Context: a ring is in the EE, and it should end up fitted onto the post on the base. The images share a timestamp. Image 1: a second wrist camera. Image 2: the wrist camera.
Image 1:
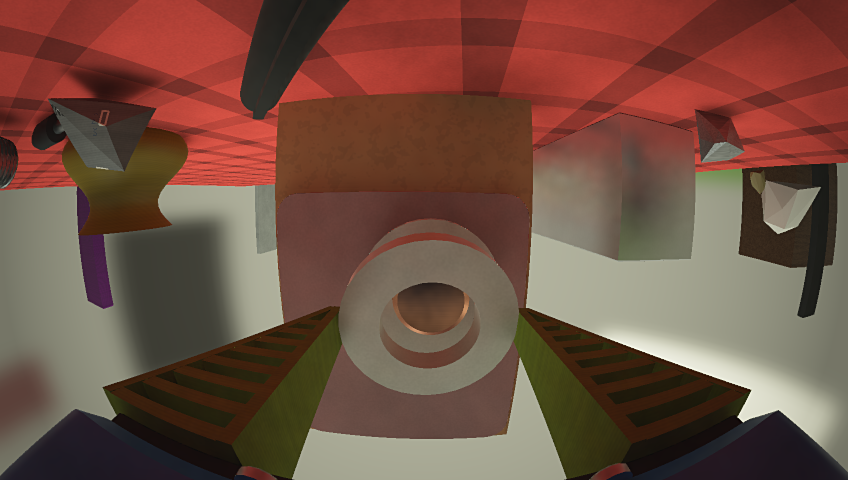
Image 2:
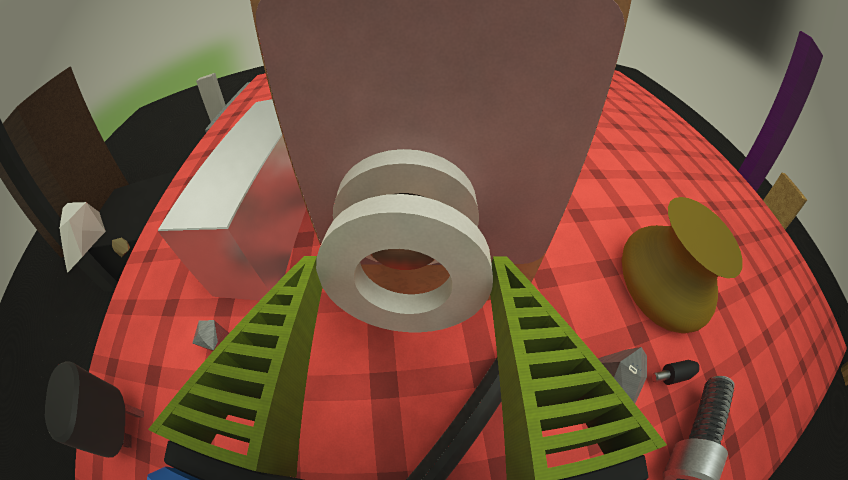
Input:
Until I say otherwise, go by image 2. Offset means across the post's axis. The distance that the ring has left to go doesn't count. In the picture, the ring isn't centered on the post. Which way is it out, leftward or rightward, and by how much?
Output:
Rightward, 1 mm
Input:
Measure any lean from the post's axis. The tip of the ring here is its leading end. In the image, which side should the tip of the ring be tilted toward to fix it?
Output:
Left
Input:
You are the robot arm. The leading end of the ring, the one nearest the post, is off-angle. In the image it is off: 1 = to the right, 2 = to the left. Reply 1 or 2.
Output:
1
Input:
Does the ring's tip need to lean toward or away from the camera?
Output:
It needs to lean toward the camera.
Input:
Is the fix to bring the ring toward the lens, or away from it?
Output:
Away from the lens, 2 mm.
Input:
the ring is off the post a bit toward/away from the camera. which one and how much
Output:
toward, 2 mm
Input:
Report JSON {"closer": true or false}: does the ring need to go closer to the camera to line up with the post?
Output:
{"closer": false}
